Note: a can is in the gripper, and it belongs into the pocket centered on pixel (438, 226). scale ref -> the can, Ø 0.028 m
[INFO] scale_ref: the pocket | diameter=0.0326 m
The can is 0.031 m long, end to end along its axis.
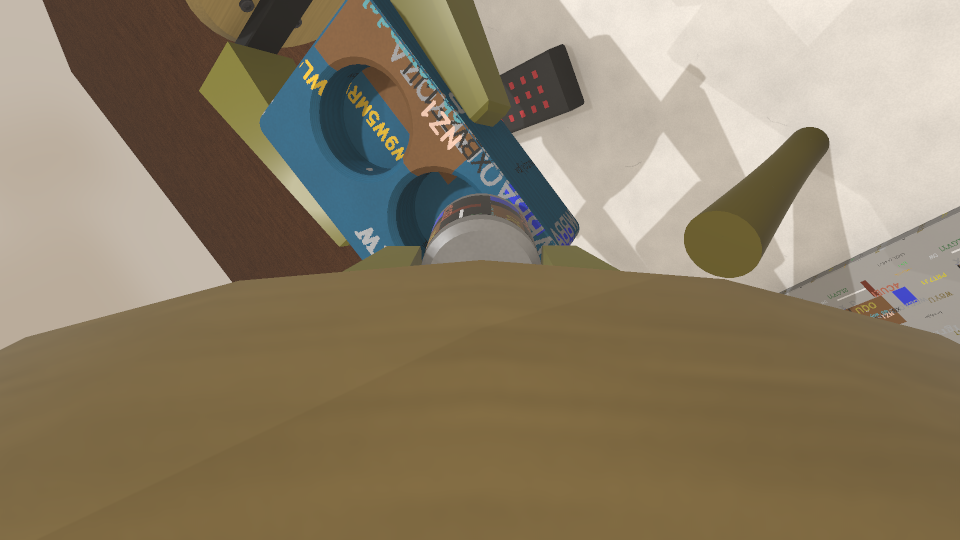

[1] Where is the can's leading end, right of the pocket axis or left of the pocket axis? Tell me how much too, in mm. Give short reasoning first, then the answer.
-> Leading end at [481, 240], pocket at [438, 226]
Gap along the axis ≈ 7.2 mm
Pushed straight in, it lands at [490, 233]
Its miss has a component of 51.7 px right
Scale that way ≈ 3.07 px/mm
Offset = 51.7 / 3.07 = 16.8 mm
Final answer: Right, 16.8 mm
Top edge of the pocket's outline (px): [437, 173]
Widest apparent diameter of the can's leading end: 85 px
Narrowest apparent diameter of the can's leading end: 80 px
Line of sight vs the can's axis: 17°
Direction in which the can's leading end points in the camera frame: [0.00, -0.36, 0.93]
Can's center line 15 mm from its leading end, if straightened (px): [459, 258]
